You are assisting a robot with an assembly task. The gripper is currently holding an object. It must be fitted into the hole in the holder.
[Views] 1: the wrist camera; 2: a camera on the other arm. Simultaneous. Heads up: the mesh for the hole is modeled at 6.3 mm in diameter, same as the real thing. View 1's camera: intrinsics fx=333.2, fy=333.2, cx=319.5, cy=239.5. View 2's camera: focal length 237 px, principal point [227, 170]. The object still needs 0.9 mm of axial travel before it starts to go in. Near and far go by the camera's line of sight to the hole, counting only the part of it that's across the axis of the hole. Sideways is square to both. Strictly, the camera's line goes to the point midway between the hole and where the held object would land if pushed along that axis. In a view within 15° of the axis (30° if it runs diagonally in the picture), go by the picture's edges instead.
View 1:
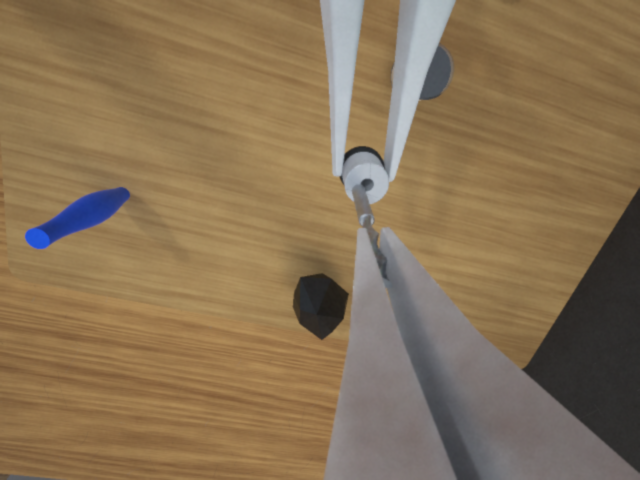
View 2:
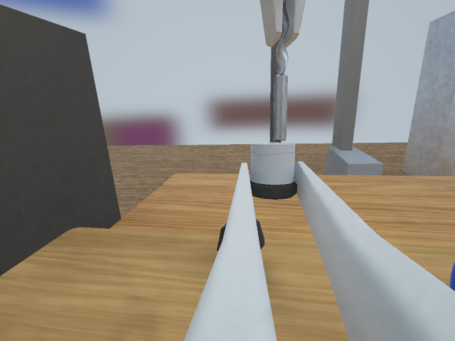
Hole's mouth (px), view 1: [367, 184]
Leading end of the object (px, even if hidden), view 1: [358, 189]
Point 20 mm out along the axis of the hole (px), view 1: [374, 203]
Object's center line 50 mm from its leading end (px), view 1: [375, 251]
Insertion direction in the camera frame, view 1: [-0.02, -0.51, 0.86]
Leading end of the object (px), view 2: [279, 141]
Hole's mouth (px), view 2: [272, 143]
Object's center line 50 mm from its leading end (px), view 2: [282, 28]
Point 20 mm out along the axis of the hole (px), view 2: [273, 98]
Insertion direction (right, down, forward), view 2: [0.00, 0.99, 0.14]
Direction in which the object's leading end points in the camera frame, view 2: [0.00, 0.99, 0.12]
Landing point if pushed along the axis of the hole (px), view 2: [279, 142]
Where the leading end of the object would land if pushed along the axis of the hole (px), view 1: [357, 189]
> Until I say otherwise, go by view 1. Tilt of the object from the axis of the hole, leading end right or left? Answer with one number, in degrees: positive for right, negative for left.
+1
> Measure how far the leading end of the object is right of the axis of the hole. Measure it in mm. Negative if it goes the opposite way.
-4.5
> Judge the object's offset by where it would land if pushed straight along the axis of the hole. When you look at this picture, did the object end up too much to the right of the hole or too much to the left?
left
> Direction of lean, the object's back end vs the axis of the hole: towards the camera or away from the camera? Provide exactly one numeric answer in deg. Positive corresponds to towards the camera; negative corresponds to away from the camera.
-1
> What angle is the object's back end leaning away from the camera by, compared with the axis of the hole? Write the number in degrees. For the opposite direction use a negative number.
+1
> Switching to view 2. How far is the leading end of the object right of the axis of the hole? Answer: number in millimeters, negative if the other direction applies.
+3.2
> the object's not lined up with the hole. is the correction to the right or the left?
to the left
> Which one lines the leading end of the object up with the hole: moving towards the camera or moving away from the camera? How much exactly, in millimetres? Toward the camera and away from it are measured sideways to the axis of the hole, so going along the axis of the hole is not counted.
Towards, 3.2 mm
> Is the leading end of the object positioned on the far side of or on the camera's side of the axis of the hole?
Far side
